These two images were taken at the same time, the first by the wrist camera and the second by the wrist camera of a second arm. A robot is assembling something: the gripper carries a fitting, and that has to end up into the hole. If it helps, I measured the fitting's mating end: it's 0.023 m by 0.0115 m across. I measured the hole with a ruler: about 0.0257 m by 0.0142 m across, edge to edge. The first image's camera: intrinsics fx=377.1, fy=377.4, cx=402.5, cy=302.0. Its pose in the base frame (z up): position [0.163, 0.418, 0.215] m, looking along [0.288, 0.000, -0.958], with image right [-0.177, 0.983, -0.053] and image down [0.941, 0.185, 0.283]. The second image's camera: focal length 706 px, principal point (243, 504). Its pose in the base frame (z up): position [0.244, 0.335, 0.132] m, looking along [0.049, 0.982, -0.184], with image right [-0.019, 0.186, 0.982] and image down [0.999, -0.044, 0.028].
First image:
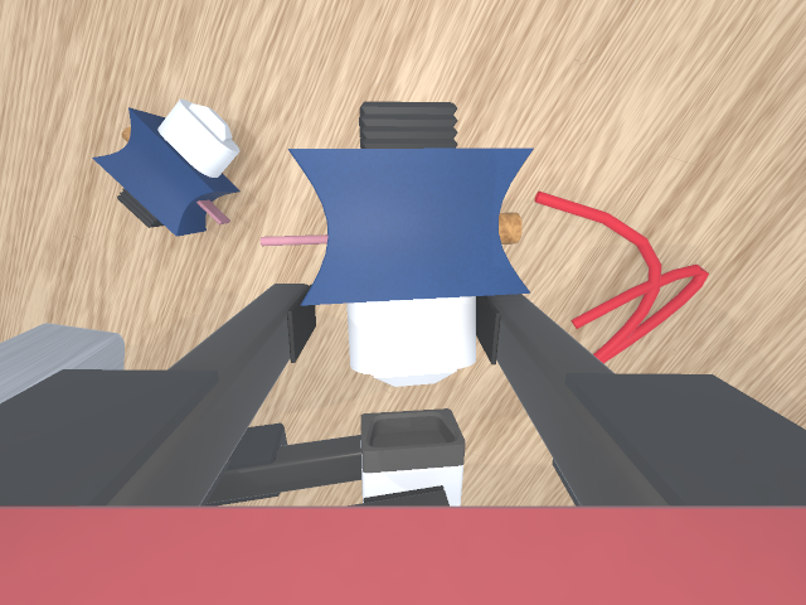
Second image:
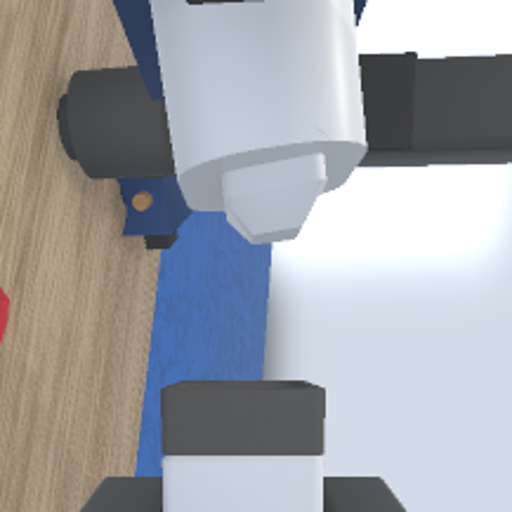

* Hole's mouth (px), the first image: (410, 428)
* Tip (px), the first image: (413, 381)
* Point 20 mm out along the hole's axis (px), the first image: (412, 369)
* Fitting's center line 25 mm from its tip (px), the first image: (410, 294)
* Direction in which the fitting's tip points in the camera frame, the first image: [0.03, 0.99, 0.16]
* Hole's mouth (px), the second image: (243, 384)
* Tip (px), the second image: (275, 236)
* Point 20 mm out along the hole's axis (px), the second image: (243, 223)
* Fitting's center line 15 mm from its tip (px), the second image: (259, 107)
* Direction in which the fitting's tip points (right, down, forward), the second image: [0.14, 0.96, 0.24]
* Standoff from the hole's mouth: 18.4 mm
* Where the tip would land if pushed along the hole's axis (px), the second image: (274, 384)
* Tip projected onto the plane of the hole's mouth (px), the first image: (411, 436)
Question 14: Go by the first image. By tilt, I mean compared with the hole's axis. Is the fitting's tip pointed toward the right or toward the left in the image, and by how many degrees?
Toward the right, 3°
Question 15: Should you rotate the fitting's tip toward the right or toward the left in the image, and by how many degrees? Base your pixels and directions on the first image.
Toward the left, 3°
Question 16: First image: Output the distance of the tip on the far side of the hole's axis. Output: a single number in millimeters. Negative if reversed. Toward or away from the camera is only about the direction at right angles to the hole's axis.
-4.1
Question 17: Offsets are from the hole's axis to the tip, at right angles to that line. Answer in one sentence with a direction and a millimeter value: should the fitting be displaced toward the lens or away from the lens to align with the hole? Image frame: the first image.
It should be displaced 4.1 mm away from the lens.
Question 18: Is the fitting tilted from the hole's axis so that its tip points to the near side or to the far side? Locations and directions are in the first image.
Near side
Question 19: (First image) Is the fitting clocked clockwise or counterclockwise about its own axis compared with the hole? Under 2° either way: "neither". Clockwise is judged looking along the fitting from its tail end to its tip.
neither
